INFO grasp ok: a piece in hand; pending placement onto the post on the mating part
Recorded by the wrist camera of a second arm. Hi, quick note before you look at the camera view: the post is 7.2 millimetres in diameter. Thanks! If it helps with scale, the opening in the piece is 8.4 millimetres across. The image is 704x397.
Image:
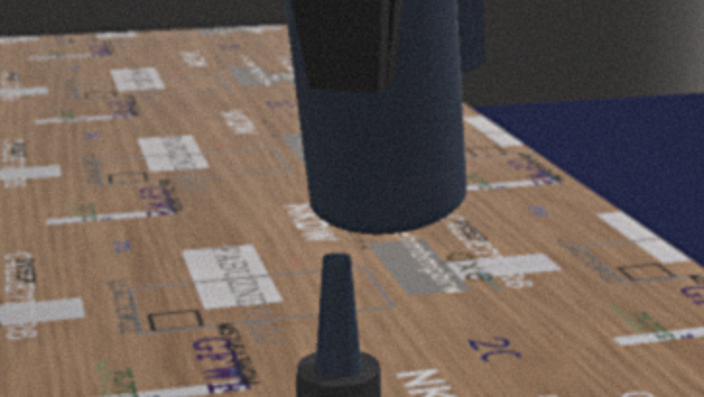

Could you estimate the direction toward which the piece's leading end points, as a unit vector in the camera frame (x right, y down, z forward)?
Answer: [0.08, 0.86, 0.50]

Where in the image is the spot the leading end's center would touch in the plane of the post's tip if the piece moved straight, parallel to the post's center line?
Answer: x=388, y=261

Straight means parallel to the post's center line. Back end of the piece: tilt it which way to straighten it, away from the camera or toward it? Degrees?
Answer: Away from the camera, 9.4°

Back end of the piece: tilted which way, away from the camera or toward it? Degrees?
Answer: Toward the camera, 9.4°

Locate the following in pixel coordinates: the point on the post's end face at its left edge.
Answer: x=322, y=257

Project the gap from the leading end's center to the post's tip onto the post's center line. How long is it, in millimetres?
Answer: 5 mm

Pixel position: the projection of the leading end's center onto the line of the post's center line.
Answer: x=335, y=192

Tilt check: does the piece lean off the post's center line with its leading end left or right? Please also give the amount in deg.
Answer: 4.7 degrees right

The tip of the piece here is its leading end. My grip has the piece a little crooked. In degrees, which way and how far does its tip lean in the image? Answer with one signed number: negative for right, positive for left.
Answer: -4.7°

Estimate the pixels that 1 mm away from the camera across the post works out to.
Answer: 5.1

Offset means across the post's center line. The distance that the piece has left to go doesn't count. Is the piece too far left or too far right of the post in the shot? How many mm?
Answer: Right, 4 mm

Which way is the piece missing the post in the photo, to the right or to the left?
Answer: It's missing it to the right.

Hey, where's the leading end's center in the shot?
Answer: x=388, y=196

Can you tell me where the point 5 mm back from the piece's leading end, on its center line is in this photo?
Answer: x=382, y=134

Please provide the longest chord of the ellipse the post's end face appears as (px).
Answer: 29

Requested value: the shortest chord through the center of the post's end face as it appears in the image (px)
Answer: 11

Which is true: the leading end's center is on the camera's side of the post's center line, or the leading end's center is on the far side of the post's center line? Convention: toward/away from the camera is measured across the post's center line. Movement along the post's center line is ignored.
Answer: camera's side

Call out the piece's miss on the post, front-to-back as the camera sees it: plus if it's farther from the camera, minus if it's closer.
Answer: -1 mm
